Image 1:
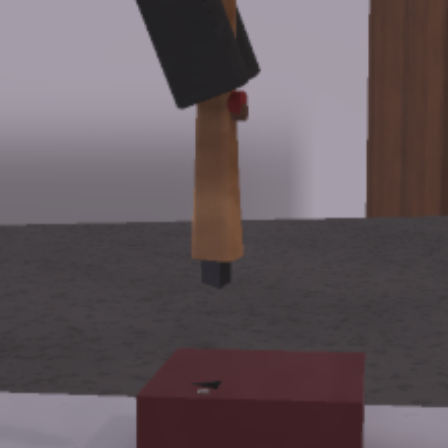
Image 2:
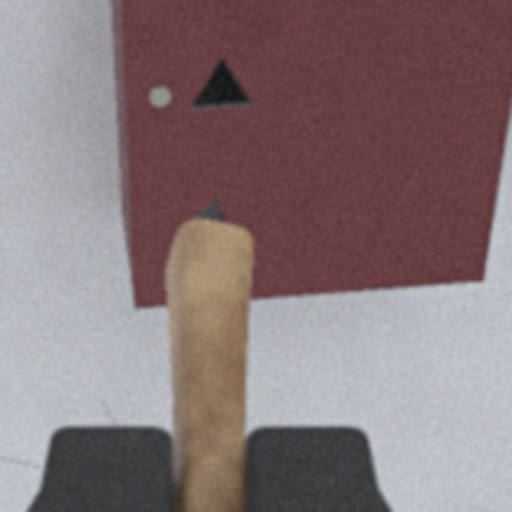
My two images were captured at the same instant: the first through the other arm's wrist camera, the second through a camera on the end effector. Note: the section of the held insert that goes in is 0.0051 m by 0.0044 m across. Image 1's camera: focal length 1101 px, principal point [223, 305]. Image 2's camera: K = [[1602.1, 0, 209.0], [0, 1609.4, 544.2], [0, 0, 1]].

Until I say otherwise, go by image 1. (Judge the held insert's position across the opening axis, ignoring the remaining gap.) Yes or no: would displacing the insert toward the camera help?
No
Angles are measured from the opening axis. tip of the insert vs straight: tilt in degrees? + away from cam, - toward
+7°
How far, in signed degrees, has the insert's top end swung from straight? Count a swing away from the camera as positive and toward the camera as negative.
-7°
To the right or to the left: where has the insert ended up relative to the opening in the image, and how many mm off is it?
To the right, 2 mm
